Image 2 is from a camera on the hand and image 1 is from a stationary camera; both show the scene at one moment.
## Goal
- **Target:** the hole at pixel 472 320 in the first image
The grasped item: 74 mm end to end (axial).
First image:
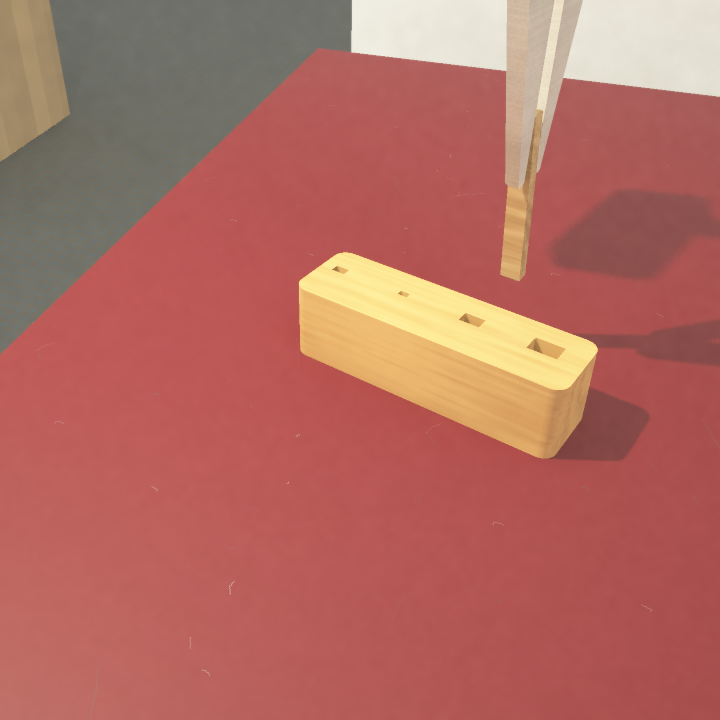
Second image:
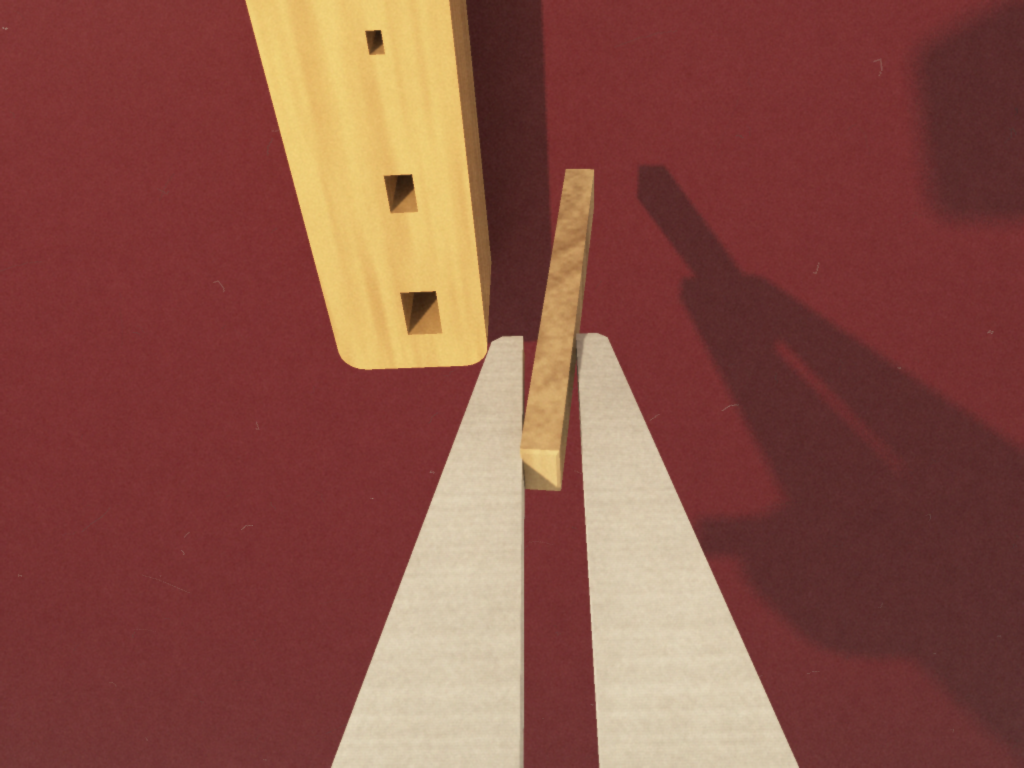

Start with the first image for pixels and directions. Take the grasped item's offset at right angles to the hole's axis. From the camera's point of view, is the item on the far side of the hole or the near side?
The far side

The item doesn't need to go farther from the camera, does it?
No, it doesn't.

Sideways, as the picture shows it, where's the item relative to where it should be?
Too far right

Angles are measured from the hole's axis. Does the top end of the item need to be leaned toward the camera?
No

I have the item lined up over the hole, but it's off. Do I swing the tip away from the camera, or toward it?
Toward the camera.

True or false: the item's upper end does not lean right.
true

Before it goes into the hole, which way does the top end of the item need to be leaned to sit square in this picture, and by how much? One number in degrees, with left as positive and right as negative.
-2°
